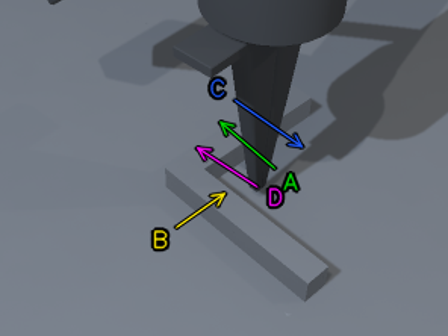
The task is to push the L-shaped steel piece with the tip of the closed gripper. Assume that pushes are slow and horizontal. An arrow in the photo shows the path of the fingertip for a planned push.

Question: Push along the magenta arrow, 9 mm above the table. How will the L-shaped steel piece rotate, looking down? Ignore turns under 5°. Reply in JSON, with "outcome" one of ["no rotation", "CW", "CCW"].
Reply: {"outcome": "no rotation"}
